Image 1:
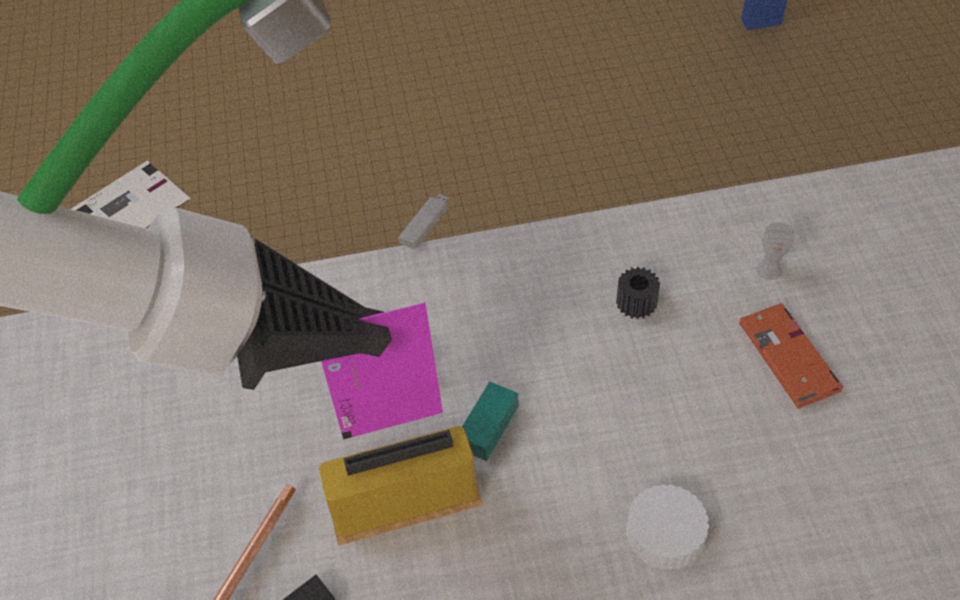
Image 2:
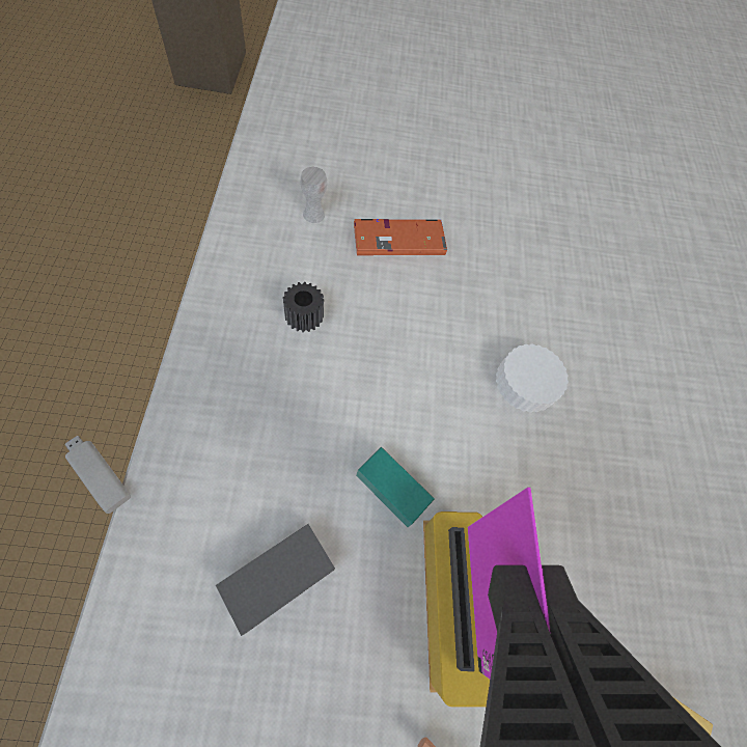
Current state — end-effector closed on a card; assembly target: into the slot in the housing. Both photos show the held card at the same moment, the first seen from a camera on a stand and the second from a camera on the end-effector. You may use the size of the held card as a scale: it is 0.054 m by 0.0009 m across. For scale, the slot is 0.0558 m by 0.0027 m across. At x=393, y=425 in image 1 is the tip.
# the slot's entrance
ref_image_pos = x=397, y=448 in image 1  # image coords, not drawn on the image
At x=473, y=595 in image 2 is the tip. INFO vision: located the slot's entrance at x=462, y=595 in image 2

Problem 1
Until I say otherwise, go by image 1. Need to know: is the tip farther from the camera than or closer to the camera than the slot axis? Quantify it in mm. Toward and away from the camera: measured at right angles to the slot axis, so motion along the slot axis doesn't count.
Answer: Closer, 0.8 mm
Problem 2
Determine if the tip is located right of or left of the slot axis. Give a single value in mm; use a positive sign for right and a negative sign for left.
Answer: 0.2
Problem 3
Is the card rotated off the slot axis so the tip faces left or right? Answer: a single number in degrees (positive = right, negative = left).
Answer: 0
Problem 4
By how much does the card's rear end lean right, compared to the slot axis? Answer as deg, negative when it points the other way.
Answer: 0
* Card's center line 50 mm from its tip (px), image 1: x=380, y=365
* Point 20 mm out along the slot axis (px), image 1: x=393, y=426
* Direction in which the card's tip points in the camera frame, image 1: [0.07, 0.68, 0.73]
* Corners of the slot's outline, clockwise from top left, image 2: x=455, y=531, x=460, y=531, x=470, y=666, x=464, y=666
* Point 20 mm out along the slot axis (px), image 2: x=471, y=595
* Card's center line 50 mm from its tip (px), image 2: x=505, y=595
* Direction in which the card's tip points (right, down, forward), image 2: [-0.01, 0.43, 0.90]
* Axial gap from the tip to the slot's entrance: 21.5 mm
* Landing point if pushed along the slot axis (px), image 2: x=464, y=594
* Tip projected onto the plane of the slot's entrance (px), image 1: x=398, y=449
